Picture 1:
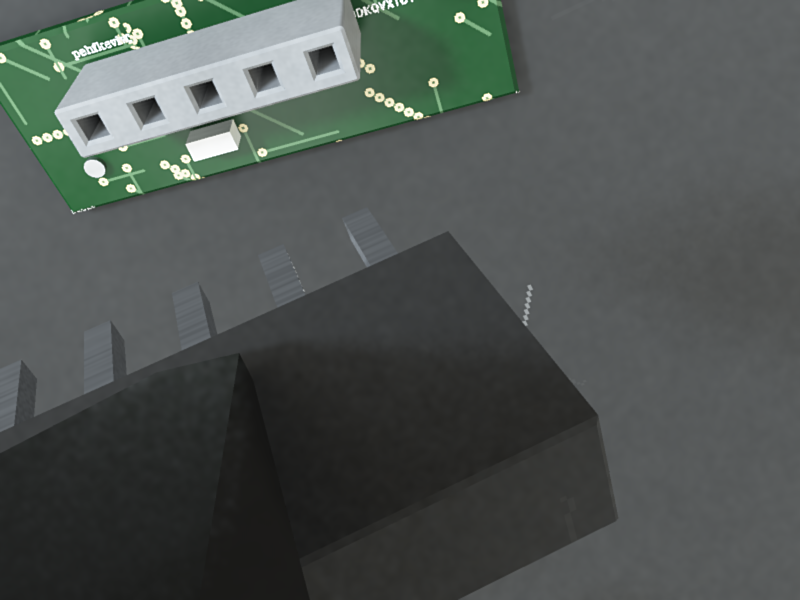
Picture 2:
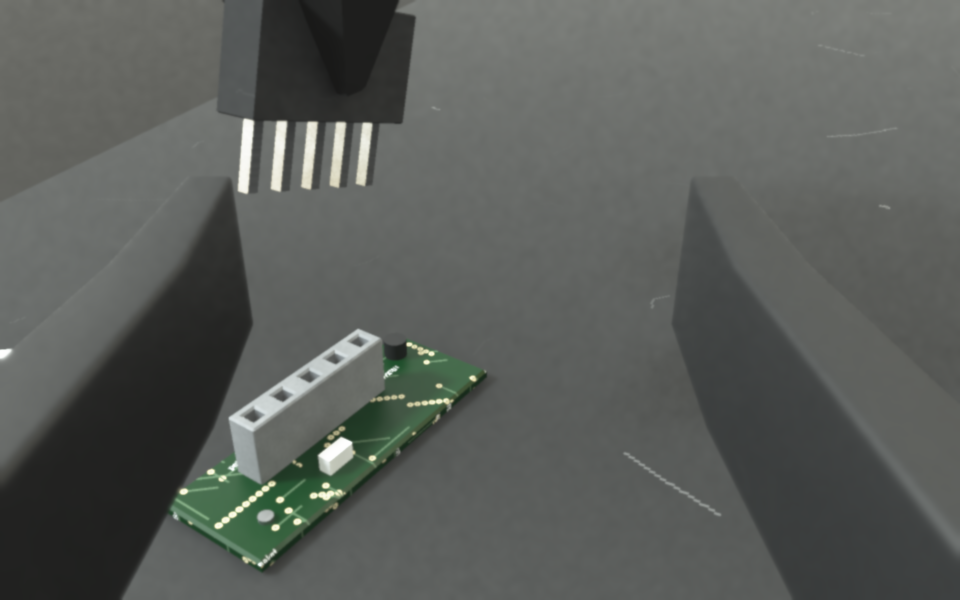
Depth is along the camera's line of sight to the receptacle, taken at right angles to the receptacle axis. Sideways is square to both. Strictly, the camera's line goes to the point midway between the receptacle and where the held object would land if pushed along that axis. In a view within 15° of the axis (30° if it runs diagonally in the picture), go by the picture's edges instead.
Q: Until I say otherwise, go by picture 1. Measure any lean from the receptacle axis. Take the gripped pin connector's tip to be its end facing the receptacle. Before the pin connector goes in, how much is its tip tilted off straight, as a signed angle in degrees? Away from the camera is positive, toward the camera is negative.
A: +13°
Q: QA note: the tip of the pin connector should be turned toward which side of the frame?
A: Right
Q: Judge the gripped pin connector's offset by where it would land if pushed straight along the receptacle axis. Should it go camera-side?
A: No.
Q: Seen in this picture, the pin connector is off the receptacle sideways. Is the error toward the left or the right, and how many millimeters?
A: Toward the right, 4 mm
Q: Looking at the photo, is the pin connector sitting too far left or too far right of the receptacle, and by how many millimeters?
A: Too far right, 4 mm
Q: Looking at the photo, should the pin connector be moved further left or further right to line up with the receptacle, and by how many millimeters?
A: Further left, 4 mm
